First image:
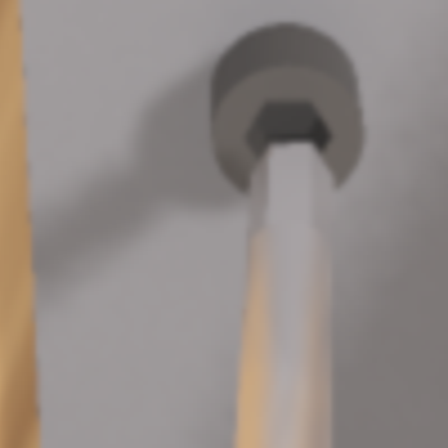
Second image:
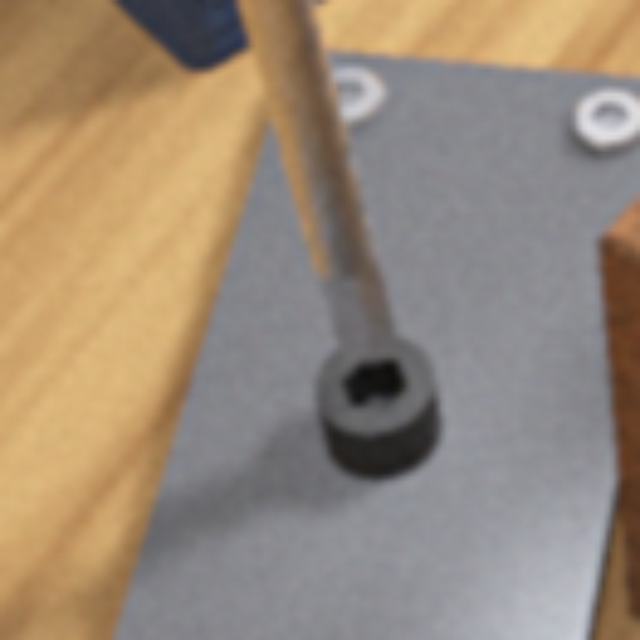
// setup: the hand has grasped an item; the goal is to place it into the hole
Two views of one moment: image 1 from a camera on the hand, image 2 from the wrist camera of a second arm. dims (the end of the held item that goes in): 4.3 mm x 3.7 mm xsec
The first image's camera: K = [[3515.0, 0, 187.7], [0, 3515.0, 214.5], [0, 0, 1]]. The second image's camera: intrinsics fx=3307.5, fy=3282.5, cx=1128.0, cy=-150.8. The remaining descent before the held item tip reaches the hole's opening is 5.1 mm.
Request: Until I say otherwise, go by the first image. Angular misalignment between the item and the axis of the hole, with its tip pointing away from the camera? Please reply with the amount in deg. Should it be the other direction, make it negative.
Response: -0.5
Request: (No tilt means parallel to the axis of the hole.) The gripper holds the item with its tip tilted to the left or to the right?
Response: The tip is tilted to the right.
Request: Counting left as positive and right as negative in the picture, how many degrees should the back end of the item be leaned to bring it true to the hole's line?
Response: -2.7°
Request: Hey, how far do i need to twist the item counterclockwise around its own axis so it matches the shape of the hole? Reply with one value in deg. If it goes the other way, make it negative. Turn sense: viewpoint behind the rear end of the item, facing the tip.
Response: 0.0
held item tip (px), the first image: [291, 174]
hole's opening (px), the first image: [288, 136]
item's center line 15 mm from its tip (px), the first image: [287, 306]
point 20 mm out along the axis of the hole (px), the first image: [302, 303]
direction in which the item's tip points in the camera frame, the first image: [0.04, -0.43, 0.90]
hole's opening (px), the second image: [374, 383]
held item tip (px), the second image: [367, 340]
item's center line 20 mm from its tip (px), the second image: [320, 163]
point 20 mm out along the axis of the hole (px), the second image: [344, 210]
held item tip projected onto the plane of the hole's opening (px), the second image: [375, 382]
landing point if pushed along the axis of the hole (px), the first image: [288, 135]
